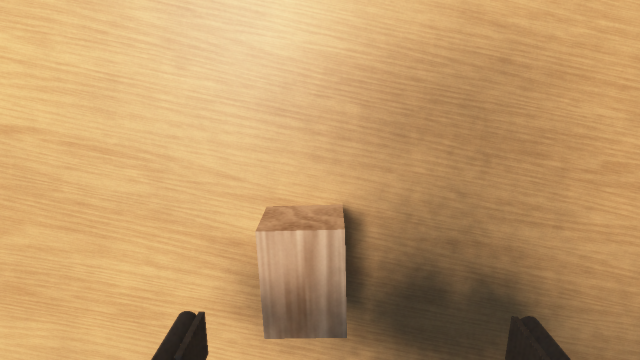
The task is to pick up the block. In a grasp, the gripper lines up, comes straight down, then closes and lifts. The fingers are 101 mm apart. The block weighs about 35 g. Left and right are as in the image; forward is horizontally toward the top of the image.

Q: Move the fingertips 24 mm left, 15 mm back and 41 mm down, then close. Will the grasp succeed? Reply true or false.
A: true

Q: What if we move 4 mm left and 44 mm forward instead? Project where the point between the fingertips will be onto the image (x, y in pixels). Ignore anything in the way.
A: (345, 213)
